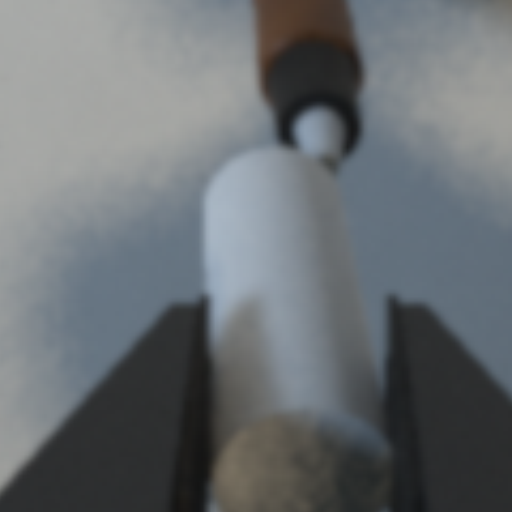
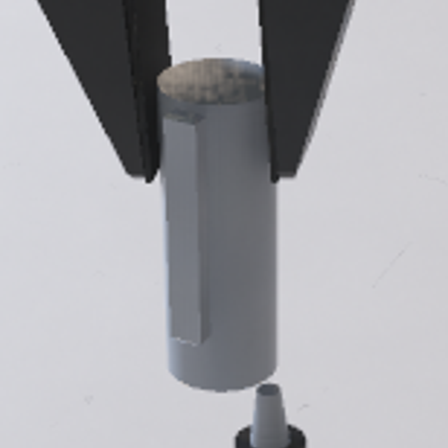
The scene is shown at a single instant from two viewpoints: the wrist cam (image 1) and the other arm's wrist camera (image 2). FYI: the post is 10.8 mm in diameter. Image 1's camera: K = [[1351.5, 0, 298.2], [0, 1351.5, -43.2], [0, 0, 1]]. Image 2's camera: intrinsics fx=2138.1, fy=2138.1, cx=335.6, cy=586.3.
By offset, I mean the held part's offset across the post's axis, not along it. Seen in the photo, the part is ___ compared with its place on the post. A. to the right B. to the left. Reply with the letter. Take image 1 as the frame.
B
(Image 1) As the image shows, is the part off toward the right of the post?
No
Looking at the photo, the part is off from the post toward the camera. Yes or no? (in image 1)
No
